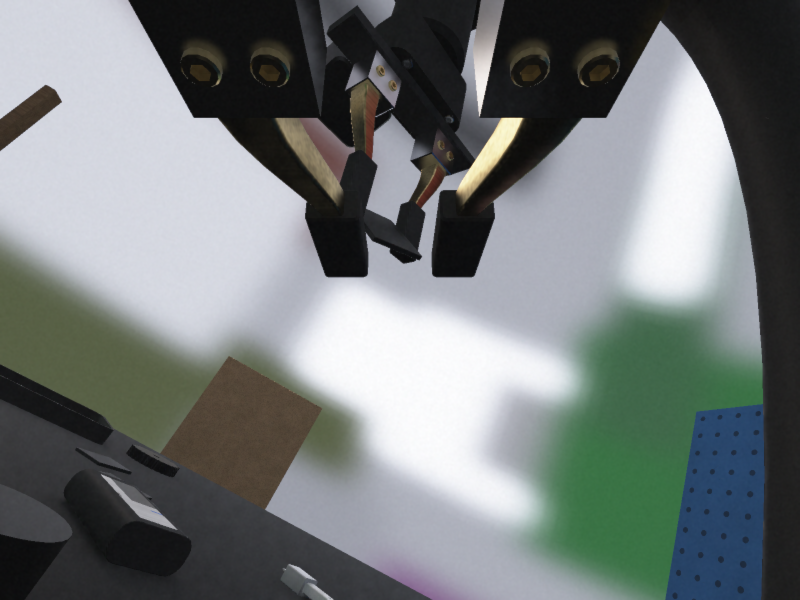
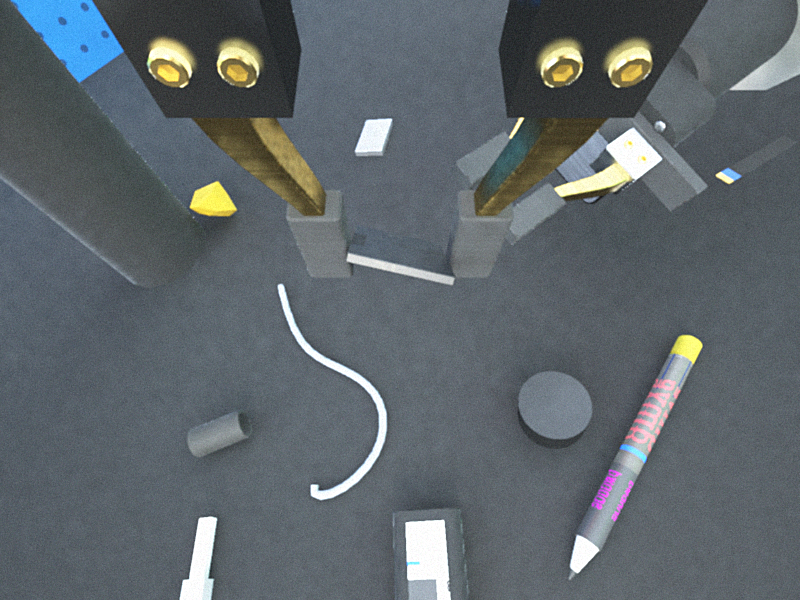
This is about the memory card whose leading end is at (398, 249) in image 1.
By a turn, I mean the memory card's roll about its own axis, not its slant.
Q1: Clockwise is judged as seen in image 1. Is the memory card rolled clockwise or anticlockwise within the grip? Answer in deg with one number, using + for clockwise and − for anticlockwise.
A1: -14

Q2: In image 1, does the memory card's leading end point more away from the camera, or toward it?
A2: Toward

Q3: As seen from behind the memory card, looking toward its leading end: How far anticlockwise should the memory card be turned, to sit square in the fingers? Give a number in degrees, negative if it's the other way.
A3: 14

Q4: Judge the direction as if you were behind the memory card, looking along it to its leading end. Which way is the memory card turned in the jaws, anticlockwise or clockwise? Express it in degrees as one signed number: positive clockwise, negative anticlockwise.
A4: 14

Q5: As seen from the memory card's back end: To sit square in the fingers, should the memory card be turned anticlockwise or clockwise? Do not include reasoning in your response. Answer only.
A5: Anticlockwise
